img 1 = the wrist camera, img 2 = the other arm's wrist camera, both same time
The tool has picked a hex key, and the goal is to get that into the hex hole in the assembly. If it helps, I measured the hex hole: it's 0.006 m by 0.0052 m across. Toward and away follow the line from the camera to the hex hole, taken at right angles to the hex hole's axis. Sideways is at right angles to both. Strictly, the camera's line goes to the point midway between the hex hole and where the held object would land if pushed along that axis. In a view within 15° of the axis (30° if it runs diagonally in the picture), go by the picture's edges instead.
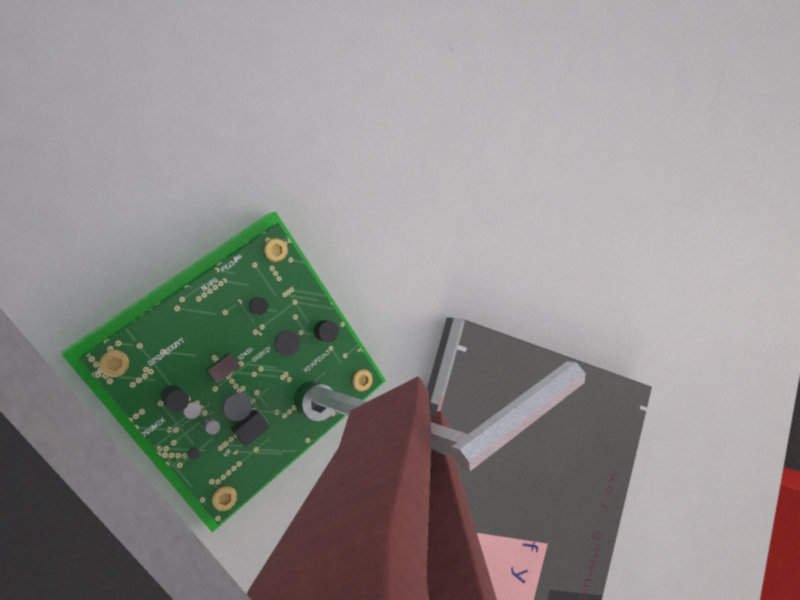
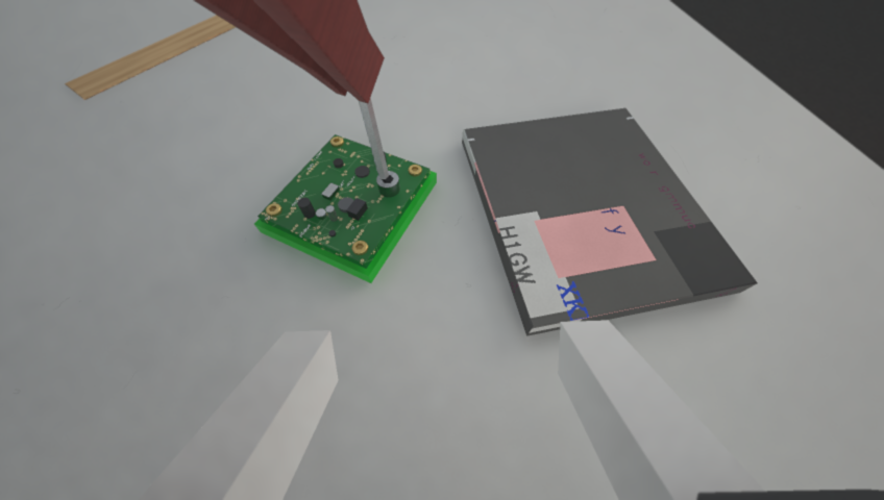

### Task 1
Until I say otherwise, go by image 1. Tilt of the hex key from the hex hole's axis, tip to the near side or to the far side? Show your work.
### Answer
If it were straight, the hex key would be seen about 24° from end-on
It's seen about 22° from end-on
Its back end leans 24 - 22 = 2° to the near side, so its tip points to the far side
=> Far side
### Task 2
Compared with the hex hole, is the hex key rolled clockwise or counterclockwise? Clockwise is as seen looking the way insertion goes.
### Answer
Clockwise
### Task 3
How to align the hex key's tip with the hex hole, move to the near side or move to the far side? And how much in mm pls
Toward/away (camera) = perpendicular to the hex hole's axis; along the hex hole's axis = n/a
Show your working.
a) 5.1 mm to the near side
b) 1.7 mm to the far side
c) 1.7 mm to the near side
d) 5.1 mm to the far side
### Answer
Image 1: tip at (317, 394), hex hole at (319, 402)
Image 2: tip at (383, 176), hex hole at (387, 179)
Let g be the gap along the axis, d the offset away from image 1's camera, and s the offset downward in image 1
s ≈ -1.7 mm
In image 1 it looks -1.5 mm out along the axis: 0.42 g + 0.91 d + 0.01 s = -1.5
In image 2 it looks 1.6 mm out along the axis: 0.69 g - 0.13 d - 0.71 s = 1.6
Solving: g = 0.2 mm, d = -1.7 mm
=> b
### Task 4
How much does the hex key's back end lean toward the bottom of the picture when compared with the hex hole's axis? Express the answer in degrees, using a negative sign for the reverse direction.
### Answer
-1
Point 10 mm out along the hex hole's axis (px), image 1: (334, 409)
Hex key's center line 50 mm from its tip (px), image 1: (401, 425)
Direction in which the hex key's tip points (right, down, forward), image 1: [-0.46, 0.01, 0.89]
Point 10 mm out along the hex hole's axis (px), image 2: (384, 163)
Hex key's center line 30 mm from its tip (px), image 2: (369, 121)
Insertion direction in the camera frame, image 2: [0.00, 0.52, 0.85]
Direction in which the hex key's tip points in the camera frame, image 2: [0.04, 0.54, 0.84]
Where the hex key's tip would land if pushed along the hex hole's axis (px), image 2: (383, 176)
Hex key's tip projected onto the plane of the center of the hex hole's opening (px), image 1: (317, 394)
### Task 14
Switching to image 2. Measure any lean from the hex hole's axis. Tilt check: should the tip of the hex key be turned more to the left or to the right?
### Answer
left
